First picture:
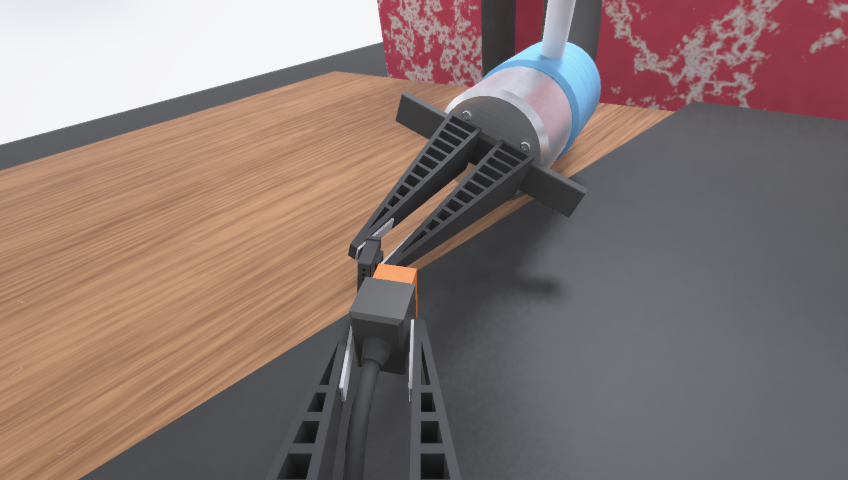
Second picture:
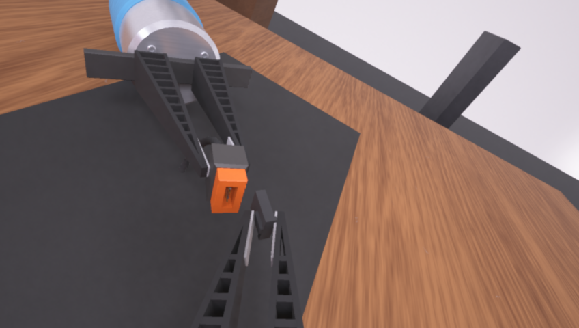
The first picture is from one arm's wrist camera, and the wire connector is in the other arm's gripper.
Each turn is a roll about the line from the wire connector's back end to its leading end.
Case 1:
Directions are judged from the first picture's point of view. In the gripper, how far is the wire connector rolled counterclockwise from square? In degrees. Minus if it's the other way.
15.9
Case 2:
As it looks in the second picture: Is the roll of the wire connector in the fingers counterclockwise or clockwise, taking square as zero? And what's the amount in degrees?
15.9° clockwise
